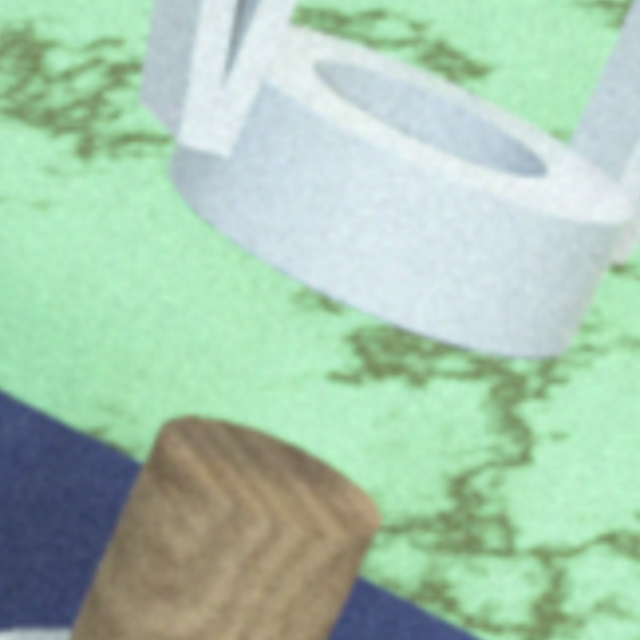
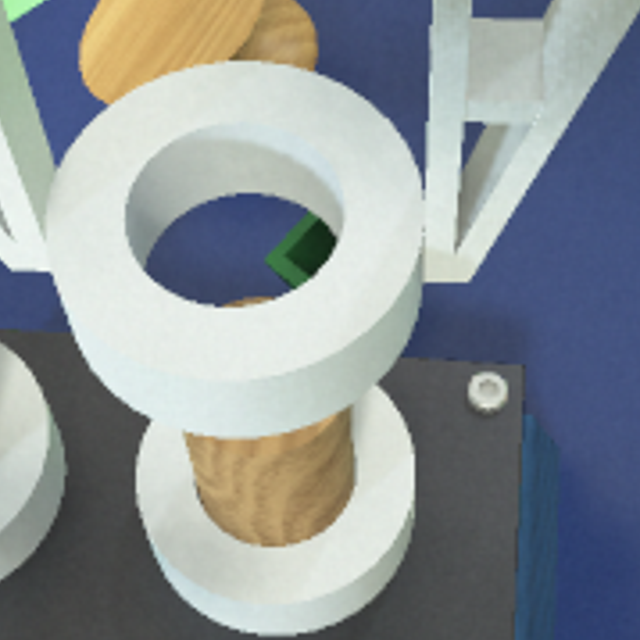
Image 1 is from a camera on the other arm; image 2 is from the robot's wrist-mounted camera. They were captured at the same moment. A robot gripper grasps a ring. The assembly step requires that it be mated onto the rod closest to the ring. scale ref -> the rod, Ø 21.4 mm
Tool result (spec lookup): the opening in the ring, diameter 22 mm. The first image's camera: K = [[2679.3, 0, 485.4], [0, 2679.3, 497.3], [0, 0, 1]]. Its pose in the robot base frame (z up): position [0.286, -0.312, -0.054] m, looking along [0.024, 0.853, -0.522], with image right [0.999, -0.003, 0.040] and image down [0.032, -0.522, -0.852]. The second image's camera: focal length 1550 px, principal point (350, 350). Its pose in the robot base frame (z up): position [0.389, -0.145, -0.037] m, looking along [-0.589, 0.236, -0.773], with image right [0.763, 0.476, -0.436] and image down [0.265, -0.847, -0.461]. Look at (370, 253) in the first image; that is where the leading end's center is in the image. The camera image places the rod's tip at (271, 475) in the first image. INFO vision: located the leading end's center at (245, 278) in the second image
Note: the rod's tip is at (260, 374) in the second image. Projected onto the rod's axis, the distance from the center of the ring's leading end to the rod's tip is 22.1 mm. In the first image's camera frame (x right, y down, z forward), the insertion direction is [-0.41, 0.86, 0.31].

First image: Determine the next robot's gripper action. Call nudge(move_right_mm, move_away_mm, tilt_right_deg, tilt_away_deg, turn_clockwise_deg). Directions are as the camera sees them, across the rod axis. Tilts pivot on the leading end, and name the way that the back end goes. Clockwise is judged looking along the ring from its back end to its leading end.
nudge(0.0, 0.0, 0, 0, 0)
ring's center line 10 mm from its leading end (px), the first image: (417, 149)
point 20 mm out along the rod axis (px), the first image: (360, 275)
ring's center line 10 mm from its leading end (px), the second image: (237, 227)
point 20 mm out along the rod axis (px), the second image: (246, 289)
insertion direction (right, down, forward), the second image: [0.02, 0.48, 0.88]
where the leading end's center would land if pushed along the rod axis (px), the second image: (260, 374)
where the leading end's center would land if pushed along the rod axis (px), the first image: (271, 475)
